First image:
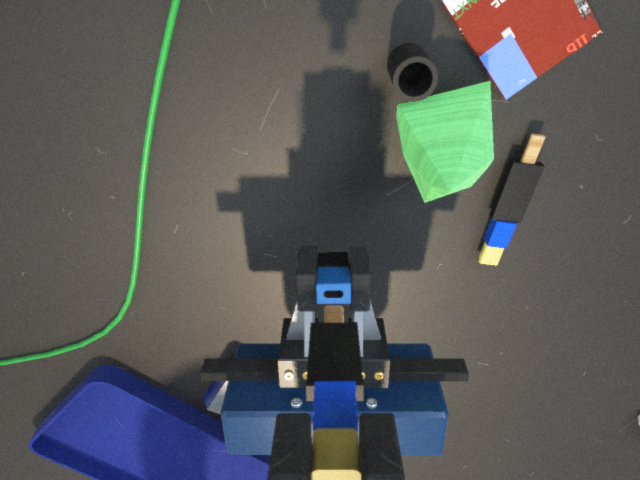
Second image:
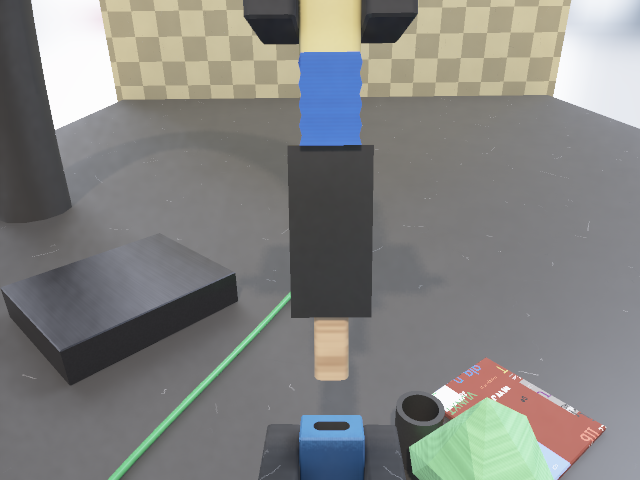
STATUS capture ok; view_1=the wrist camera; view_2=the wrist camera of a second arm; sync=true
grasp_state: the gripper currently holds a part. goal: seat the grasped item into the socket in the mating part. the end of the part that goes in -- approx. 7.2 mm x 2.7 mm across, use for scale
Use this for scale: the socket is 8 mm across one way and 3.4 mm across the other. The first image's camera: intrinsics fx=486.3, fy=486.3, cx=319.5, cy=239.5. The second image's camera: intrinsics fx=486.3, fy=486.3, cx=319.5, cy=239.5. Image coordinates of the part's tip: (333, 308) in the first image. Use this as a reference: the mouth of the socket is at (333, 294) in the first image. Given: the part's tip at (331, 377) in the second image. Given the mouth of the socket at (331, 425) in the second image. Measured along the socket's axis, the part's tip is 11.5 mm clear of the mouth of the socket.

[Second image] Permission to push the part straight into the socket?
Yes. It's lined up and straight, so slide it straight in.

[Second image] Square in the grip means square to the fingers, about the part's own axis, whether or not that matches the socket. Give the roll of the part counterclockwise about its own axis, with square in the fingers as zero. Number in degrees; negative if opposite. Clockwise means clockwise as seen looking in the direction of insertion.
0

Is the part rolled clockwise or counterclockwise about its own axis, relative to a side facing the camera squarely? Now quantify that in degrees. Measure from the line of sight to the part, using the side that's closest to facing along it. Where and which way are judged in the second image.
0°
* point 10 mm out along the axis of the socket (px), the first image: (333, 306)
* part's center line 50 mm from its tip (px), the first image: (334, 396)
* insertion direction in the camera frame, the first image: [0.02, -0.36, 0.93]
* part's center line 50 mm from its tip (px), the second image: (330, 137)
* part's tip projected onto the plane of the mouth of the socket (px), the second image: (331, 425)
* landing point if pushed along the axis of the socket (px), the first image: (333, 294)

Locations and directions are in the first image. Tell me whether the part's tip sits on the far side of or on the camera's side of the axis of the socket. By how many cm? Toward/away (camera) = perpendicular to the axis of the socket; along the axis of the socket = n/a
0.00 cm
